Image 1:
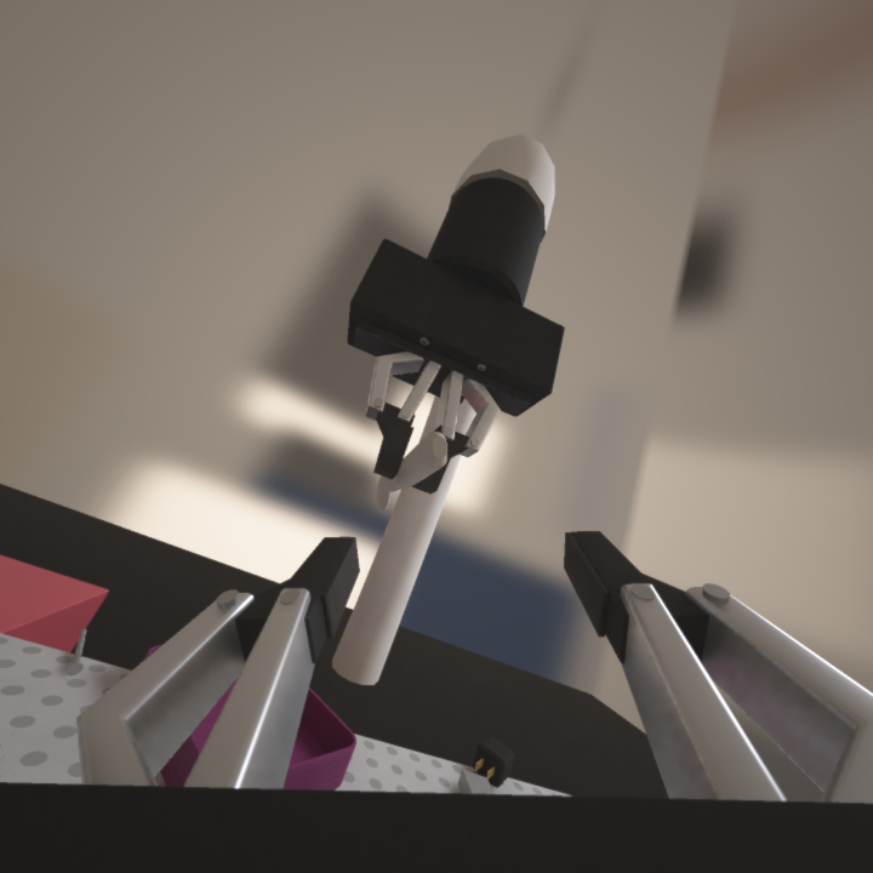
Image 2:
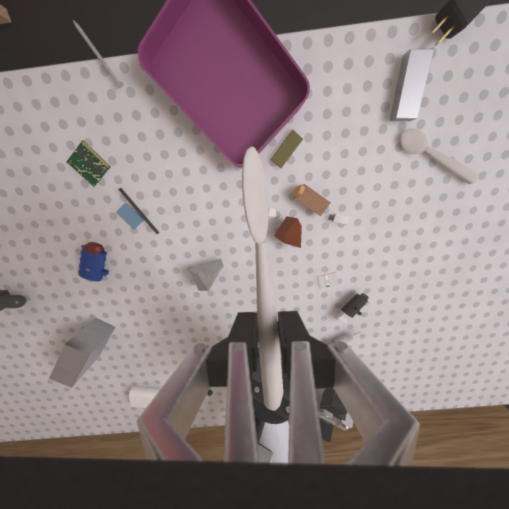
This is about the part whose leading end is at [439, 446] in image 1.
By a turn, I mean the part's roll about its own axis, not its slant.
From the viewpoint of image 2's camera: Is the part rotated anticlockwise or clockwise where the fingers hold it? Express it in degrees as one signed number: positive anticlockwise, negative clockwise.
-18.5

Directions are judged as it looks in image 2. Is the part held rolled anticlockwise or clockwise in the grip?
clockwise

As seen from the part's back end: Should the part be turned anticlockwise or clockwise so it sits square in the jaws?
anticlockwise
